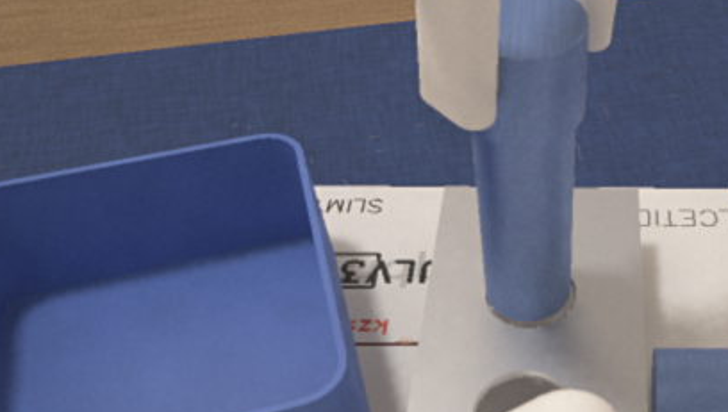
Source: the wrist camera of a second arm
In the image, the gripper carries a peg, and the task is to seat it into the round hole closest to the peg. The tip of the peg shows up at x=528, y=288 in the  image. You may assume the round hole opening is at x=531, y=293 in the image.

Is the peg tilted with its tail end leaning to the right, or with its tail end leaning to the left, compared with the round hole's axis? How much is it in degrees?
right, 2 deg

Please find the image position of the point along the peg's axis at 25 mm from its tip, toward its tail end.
x=526, y=242

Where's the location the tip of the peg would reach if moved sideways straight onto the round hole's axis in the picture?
x=530, y=290

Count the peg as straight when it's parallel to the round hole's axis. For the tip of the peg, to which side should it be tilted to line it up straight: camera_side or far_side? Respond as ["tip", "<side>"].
["tip", "camera_side"]

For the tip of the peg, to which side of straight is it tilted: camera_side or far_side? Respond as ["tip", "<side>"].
["tip", "far_side"]

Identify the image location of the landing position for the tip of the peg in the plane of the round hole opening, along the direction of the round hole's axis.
x=528, y=291

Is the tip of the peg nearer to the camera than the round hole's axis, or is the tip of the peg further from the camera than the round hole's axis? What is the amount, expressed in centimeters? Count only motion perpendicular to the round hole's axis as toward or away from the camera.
further, 0.11 cm

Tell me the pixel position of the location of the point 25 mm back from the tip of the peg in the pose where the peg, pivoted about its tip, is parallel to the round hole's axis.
x=524, y=240

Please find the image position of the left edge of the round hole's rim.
x=488, y=296
